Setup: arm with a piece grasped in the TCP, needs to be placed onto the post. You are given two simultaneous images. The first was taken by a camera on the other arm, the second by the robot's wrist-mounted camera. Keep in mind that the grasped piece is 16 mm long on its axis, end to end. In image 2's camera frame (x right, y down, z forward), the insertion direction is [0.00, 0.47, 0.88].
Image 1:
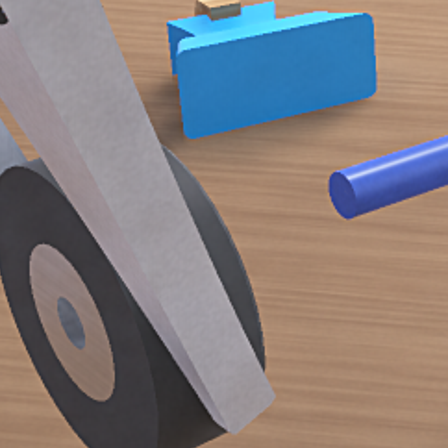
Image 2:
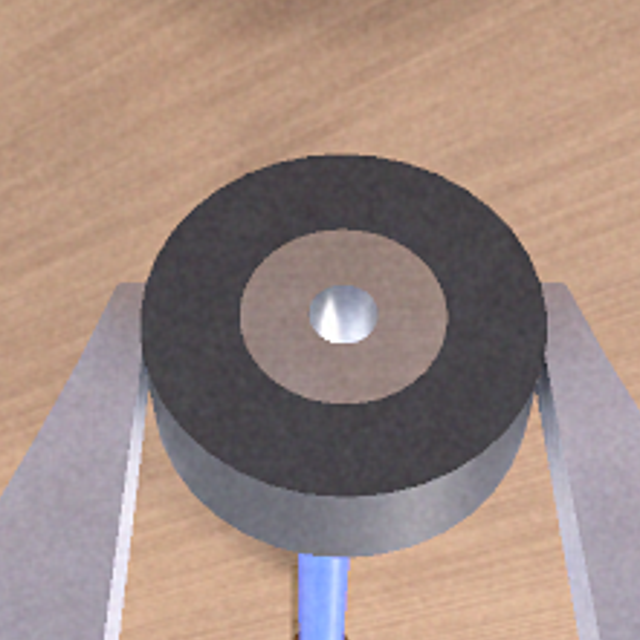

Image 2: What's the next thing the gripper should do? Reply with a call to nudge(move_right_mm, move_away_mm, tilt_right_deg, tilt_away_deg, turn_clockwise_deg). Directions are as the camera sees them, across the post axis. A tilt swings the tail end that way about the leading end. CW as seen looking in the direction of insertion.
nudge(-1.4, -5.2, 0, -3, 0)
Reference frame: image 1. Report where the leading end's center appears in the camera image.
(179, 279)
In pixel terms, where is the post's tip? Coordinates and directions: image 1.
(342, 195)
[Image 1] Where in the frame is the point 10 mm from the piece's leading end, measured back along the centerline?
(112, 306)
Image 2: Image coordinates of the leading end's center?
(341, 387)
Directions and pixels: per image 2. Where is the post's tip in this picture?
(324, 512)
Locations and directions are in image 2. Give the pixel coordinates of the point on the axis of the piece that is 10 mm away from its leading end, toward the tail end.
(342, 342)
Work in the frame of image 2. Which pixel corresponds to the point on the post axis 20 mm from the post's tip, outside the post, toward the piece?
(326, 448)
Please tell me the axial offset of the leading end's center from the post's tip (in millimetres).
25.7 mm
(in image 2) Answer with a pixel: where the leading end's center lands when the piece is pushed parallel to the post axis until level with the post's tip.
(337, 475)
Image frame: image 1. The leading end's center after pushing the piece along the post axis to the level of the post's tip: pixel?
(338, 224)
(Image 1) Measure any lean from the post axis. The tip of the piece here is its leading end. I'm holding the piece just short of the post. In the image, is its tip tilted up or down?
Up
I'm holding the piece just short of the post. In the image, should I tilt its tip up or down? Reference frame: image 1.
Down
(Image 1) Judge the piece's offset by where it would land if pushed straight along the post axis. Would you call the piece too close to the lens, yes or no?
No
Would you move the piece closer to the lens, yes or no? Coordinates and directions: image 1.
Yes
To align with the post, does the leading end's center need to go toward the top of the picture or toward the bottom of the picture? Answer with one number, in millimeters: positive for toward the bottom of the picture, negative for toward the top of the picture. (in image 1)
-3.7
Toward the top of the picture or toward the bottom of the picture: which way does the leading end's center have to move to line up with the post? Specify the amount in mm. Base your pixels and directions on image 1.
up, 3.7 mm
